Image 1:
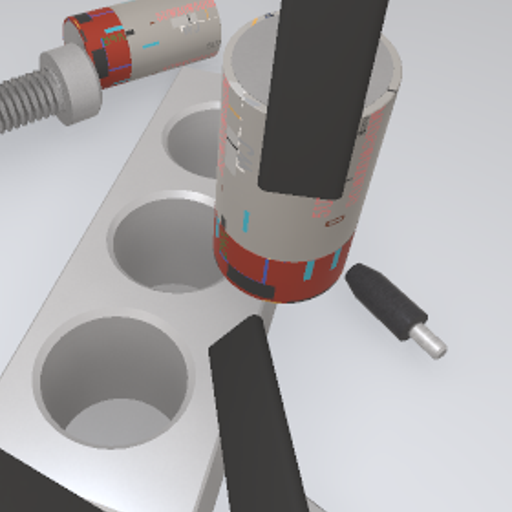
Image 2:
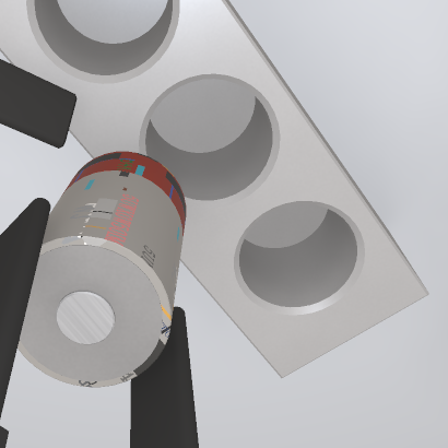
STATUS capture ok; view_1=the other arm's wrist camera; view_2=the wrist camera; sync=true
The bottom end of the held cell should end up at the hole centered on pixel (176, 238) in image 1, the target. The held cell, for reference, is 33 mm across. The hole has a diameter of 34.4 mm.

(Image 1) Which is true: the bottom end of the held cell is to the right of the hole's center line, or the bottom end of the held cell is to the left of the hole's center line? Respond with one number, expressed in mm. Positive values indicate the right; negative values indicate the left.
26.6
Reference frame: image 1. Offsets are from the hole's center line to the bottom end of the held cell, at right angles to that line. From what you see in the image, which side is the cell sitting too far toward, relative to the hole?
The right
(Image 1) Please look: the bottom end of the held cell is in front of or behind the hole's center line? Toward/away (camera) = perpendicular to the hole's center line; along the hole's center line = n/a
In front
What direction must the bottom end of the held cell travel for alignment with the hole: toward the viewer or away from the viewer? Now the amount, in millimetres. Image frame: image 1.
Away, 7.0 mm
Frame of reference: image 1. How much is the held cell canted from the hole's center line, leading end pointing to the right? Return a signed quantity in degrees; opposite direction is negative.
1
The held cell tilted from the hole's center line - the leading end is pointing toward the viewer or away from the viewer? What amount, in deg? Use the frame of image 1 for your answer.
Away, 7 degrees
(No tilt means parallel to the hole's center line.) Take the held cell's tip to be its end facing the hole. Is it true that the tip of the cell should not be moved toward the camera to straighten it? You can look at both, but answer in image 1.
No
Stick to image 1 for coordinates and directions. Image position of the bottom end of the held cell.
x=278, y=247
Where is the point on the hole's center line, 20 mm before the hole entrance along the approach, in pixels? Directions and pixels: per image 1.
x=177, y=184
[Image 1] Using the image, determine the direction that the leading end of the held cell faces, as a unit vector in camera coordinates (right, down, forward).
[0.06, 0.62, 0.78]
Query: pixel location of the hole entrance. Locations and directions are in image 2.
x=209, y=144
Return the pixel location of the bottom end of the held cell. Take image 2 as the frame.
x=125, y=210
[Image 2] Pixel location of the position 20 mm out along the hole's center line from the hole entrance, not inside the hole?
x=214, y=171
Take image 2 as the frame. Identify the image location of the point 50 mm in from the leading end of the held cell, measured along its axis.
x=95, y=291
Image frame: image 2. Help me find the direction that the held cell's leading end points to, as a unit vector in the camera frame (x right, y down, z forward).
[0.11, -0.40, 0.91]
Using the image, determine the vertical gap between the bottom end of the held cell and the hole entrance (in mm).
7.9 mm
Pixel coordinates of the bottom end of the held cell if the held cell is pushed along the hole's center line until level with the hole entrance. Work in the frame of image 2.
x=126, y=198
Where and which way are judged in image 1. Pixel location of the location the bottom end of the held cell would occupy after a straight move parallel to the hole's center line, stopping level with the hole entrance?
x=275, y=268
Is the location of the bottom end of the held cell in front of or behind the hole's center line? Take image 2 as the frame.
Behind
